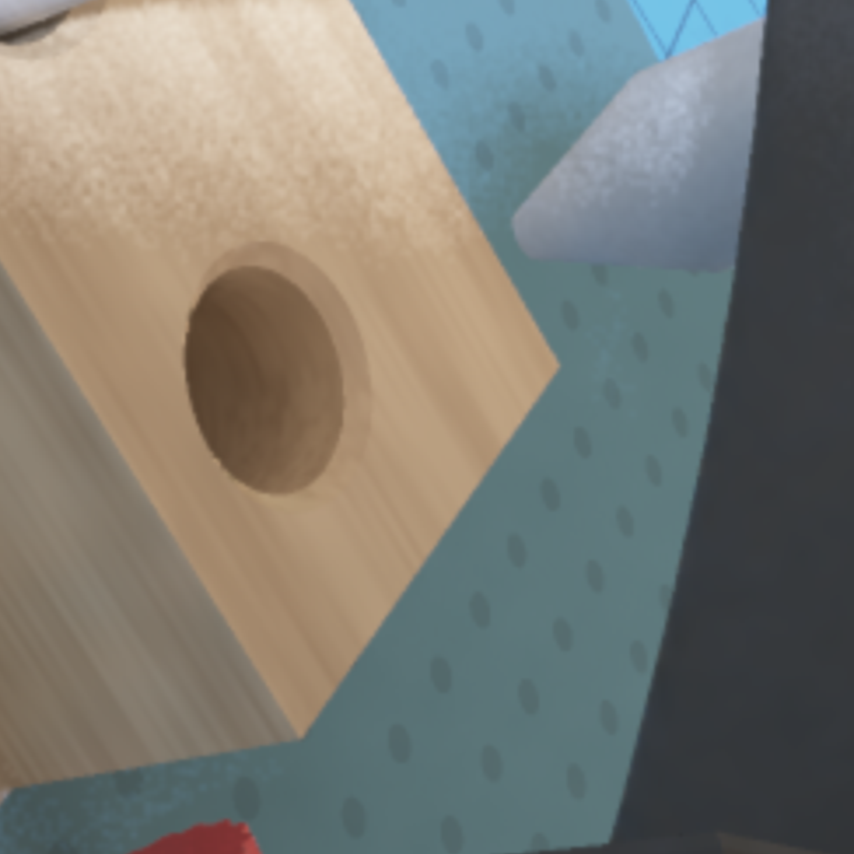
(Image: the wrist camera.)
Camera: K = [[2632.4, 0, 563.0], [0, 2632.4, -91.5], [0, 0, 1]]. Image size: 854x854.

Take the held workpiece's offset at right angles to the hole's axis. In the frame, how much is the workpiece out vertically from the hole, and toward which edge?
3.9 mm, toward the top edge
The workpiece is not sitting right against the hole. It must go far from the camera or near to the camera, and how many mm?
Near to the camera, by 0.8 mm.
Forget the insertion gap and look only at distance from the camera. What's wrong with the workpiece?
Too far from the camera.
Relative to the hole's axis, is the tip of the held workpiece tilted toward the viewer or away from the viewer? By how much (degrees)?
5 degrees toward
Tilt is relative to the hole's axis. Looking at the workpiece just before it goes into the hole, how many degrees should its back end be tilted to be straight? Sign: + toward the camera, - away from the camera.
+5°
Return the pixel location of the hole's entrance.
(281, 375)
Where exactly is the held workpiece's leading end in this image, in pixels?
(528, 234)
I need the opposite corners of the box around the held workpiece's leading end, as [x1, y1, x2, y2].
[513, 210, 544, 259]
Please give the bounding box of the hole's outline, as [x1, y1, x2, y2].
[199, 261, 358, 491]
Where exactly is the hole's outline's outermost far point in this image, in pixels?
(353, 353)
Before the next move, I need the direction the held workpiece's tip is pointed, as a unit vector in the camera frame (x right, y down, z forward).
[-0.81, 0.39, 0.45]
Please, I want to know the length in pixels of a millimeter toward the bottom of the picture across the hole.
17.0
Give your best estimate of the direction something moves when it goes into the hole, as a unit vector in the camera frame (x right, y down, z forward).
[-0.79, 0.29, 0.54]
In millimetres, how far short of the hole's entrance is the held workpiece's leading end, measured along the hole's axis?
19.5 mm
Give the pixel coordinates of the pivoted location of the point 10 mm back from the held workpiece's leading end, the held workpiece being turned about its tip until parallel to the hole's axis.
(674, 192)
